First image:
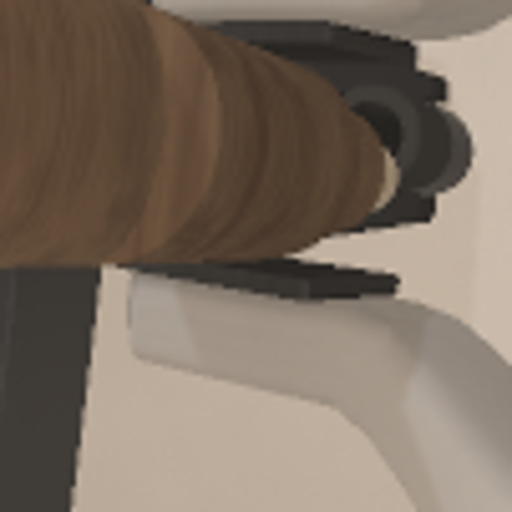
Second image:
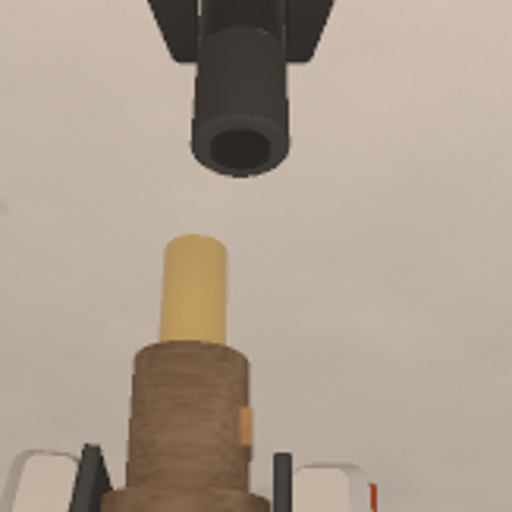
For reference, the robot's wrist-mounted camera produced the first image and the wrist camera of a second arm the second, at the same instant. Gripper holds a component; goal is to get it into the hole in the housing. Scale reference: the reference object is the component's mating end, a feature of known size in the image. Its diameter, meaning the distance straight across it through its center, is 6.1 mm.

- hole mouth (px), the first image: (370, 134)
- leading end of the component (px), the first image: (365, 177)
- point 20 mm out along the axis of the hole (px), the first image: (298, 116)
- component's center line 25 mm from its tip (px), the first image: (267, 159)
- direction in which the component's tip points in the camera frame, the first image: [0.50, 0.06, 0.87]
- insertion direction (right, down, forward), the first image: [0.52, 0.05, 0.85]
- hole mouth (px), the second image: (240, 149)
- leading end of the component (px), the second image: (195, 250)
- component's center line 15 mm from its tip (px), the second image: (190, 393)
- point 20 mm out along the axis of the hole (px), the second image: (237, 324)
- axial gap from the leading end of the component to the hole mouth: 10 mm
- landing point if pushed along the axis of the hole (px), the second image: (200, 169)
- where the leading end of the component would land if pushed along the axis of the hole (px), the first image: (396, 181)
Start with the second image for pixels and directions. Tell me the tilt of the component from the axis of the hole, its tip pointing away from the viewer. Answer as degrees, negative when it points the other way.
-2
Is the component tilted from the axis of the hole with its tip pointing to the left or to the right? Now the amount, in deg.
0 degrees
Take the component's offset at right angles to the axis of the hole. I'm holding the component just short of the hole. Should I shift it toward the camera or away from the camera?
I should shift it toward the camera.
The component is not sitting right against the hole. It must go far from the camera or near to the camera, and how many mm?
Near to the camera, by 3 mm.
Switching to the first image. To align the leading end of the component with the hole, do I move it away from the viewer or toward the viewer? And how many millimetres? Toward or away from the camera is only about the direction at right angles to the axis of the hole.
4 mm away
